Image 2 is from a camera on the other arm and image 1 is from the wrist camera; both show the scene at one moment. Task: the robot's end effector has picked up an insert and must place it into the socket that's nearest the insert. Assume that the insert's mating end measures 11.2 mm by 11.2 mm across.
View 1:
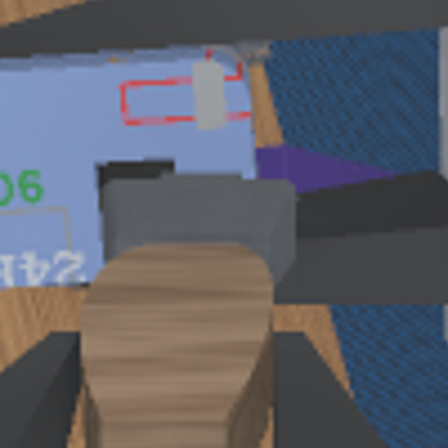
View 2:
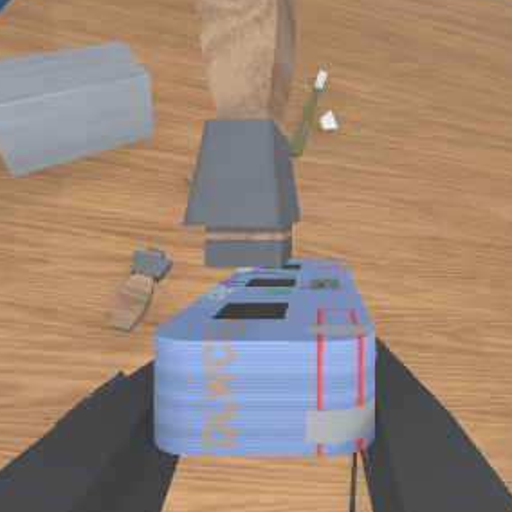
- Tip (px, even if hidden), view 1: [201, 208]
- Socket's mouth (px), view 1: [138, 198]
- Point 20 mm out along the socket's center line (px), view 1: [120, 250]
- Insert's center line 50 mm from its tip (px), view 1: [172, 395]
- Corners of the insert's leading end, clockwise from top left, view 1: [163, 173], [239, 173], [239, 244], [164, 244]
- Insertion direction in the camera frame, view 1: [-0.02, -0.22, 0.98]
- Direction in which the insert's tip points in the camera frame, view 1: [-0.02, -0.22, 0.98]
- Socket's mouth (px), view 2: [253, 310]
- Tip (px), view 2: [251, 263]
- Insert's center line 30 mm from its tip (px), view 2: [252, 70]
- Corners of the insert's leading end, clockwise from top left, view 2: [207, 267], [228, 258], [289, 259], [279, 268]
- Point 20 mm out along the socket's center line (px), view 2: [253, 200]
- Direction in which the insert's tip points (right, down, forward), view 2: [-0.01, 1.00, 0.01]
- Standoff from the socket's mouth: 10 mm
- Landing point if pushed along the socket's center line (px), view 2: [251, 326]
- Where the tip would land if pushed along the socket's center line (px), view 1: [205, 185]
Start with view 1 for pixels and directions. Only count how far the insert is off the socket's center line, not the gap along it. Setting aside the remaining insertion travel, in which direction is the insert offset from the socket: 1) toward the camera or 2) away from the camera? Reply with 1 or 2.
1
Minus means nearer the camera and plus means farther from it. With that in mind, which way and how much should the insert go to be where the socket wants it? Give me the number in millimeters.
+4 mm
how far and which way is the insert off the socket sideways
9 mm right
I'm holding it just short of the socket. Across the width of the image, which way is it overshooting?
To the right.
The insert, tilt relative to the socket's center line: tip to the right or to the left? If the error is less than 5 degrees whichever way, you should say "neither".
neither
